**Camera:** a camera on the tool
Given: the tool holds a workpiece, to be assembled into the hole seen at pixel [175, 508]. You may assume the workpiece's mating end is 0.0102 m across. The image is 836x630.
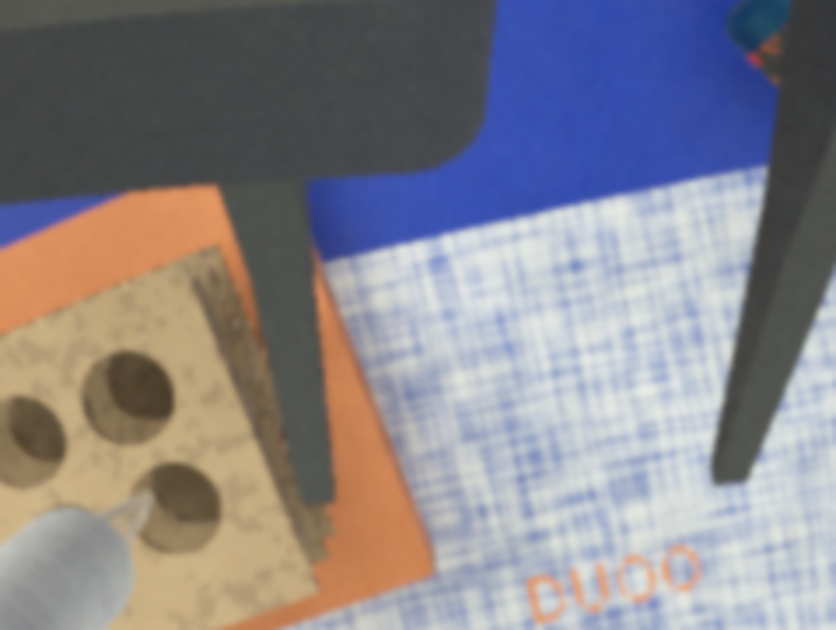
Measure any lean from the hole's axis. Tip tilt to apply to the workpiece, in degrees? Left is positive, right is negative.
+4°
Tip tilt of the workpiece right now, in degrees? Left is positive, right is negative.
-4°
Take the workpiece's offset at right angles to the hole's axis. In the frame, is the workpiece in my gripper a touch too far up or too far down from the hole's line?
up
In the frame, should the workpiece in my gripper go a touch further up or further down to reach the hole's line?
down
